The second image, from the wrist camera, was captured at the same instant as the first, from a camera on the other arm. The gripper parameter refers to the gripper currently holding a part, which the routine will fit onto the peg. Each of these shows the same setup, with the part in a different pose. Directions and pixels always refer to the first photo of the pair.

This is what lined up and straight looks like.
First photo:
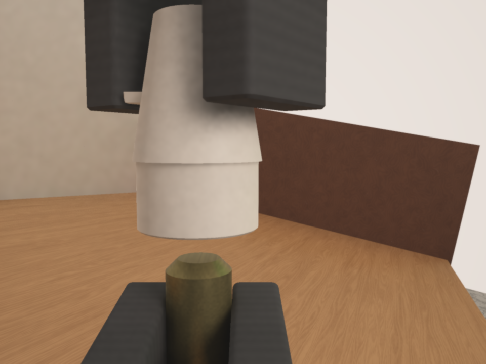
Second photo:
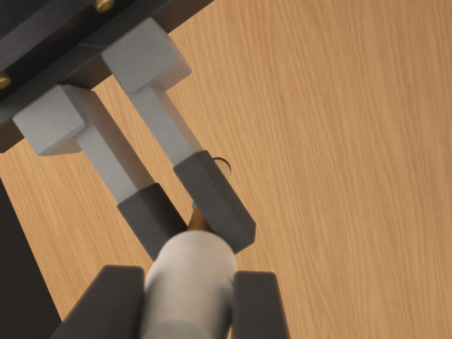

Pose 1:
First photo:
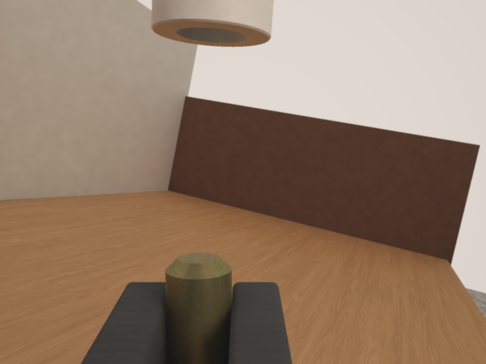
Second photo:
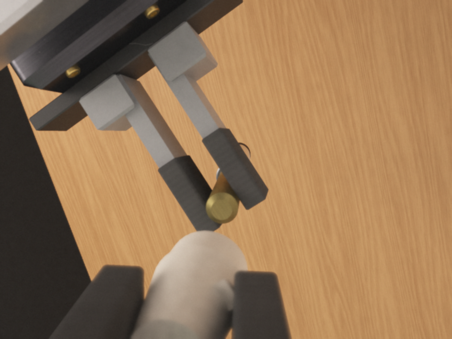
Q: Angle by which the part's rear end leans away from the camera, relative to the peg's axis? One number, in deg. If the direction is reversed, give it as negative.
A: -3
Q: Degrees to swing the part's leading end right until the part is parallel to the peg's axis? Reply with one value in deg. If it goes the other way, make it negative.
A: 3
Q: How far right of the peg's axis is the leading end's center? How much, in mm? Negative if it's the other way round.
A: 2.4
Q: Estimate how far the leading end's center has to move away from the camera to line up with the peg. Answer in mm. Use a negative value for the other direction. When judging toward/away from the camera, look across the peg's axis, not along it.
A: -2.9
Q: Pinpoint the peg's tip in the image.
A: (198, 257)
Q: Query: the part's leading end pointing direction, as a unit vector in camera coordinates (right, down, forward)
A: [-0.06, 0.99, 0.13]

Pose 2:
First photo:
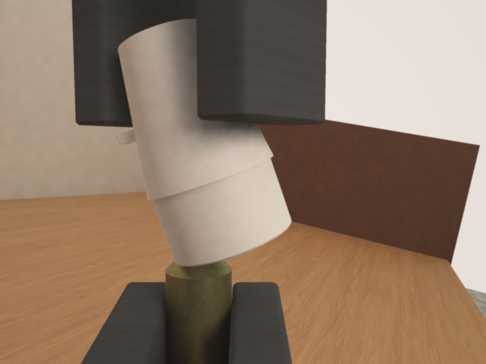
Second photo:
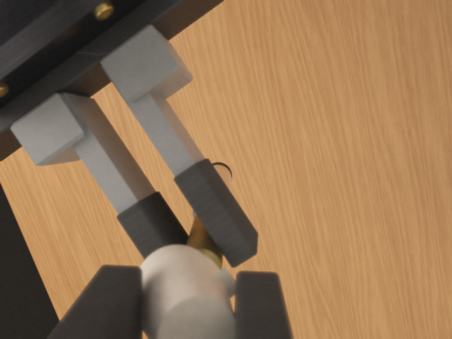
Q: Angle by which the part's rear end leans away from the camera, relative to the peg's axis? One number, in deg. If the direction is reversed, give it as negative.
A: -1
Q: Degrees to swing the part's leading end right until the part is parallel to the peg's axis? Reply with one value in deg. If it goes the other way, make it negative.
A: -19
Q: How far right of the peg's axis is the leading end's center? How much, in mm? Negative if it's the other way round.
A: 5.8
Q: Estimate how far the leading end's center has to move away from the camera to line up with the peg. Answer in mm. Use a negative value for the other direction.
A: 2.2
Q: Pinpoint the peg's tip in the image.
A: (198, 257)
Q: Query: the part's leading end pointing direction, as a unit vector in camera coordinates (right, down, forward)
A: [0.33, 0.94, 0.11]

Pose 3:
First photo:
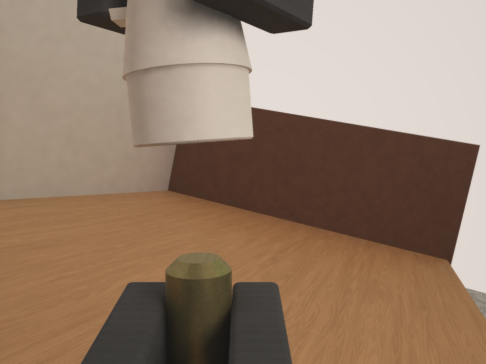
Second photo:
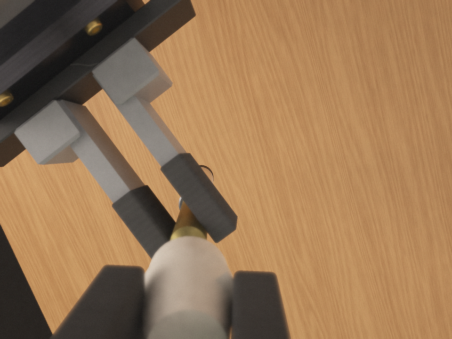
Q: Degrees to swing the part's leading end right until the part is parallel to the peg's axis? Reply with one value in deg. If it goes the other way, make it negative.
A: -4
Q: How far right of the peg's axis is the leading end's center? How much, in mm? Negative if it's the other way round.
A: -0.6
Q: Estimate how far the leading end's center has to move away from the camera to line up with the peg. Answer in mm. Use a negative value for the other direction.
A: -1.4
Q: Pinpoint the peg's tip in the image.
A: (198, 257)
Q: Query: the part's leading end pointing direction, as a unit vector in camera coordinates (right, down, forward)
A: [0.07, 0.99, 0.09]

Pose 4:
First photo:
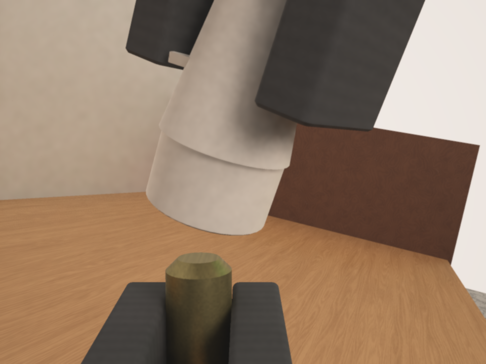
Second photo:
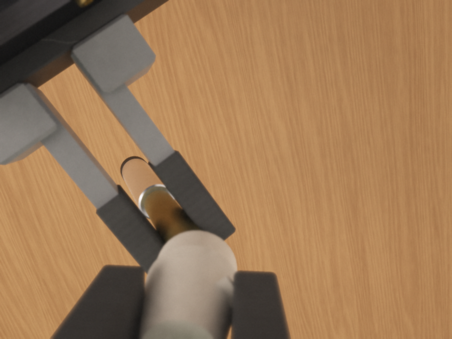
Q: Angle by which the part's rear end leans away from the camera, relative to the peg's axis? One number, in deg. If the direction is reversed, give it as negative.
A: -14
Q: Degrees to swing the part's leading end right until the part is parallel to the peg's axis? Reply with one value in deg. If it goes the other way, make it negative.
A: 16
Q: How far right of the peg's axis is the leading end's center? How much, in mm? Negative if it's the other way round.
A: 1.3
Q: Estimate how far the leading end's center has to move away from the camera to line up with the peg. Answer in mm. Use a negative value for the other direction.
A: 1.1
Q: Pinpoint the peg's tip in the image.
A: (198, 257)
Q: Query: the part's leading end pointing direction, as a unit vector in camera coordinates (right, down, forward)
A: [-0.30, 0.91, 0.29]

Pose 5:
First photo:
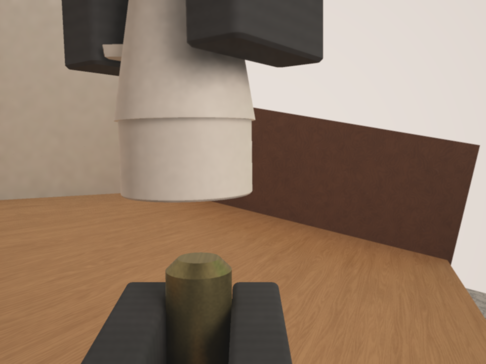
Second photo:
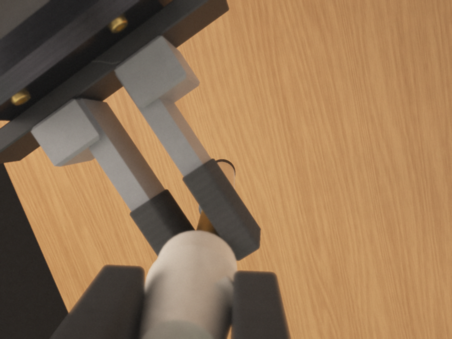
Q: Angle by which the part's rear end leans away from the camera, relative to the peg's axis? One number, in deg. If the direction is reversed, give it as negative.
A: -1
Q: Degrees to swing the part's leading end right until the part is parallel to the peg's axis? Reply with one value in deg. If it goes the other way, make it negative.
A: -1
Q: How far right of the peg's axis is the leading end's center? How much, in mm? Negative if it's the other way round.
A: -1.7
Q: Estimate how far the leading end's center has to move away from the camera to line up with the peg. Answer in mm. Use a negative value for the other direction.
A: 4.6
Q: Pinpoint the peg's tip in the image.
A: (198, 257)
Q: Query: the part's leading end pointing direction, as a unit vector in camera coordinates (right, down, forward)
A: [0.01, 1.00, 0.10]
